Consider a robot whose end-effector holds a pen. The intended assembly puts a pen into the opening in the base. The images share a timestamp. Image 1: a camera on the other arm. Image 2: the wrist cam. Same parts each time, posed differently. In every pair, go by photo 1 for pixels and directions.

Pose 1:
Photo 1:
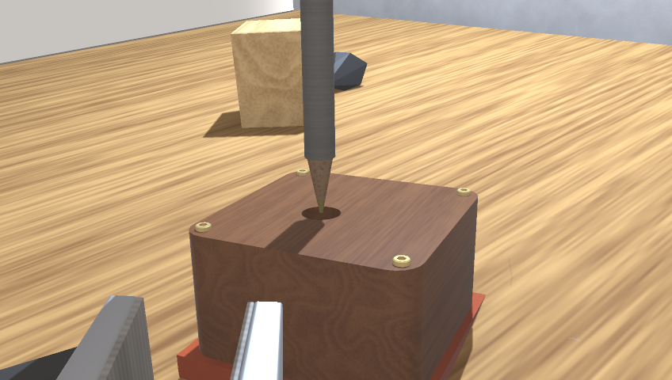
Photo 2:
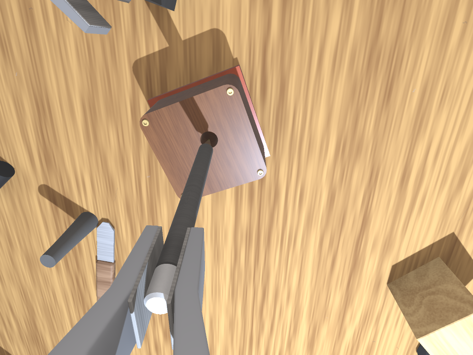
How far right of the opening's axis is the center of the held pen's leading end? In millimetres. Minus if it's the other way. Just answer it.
0.0
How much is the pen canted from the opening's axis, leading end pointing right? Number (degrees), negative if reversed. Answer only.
0
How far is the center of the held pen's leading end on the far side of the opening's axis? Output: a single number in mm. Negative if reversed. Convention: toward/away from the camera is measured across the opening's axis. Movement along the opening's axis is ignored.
0.0
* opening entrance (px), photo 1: (321, 213)
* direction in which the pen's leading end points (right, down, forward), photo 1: [0.01, 0.95, 0.30]

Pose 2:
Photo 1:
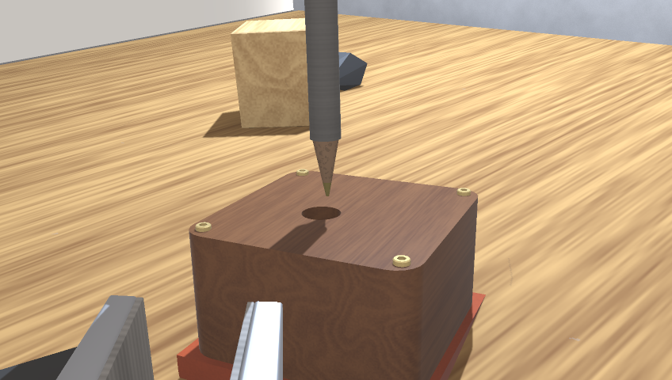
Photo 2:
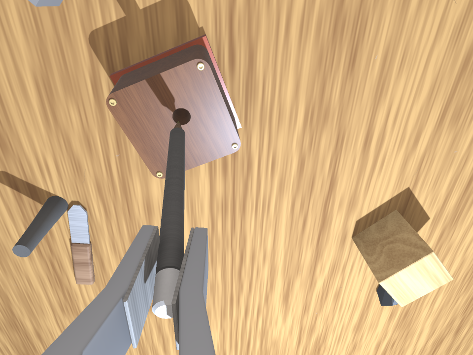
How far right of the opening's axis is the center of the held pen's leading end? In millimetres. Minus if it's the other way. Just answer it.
2.2
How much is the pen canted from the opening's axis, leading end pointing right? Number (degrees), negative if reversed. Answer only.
1
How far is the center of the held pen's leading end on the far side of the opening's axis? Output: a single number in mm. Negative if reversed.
-0.8
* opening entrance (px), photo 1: (321, 213)
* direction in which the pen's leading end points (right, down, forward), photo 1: [0.03, 0.96, 0.29]
